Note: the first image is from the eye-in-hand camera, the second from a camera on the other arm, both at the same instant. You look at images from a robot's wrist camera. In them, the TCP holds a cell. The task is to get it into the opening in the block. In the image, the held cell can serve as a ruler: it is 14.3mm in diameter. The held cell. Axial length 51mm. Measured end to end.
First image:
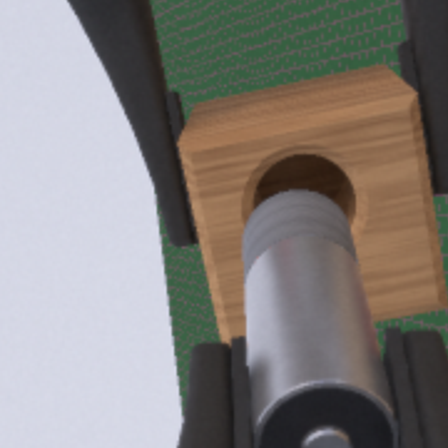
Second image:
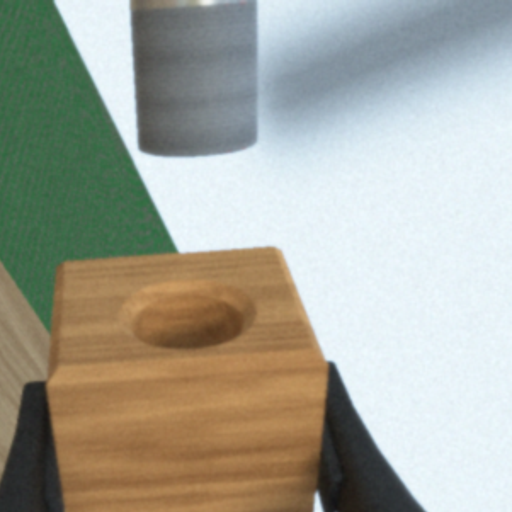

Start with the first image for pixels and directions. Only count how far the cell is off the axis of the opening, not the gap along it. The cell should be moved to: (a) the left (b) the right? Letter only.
b
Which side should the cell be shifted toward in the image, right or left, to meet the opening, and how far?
Right, 1.7 mm
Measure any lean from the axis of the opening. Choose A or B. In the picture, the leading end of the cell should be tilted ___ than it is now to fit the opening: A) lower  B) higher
A
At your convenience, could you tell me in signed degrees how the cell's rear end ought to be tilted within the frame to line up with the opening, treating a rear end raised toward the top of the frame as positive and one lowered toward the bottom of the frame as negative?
+11°
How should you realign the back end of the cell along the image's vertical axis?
Tilt it up
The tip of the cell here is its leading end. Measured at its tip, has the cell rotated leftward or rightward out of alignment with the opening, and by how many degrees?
Leftward, 2°
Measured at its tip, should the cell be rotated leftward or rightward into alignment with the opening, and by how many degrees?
Rightward, 2°
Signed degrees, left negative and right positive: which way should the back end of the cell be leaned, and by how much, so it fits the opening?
-2°
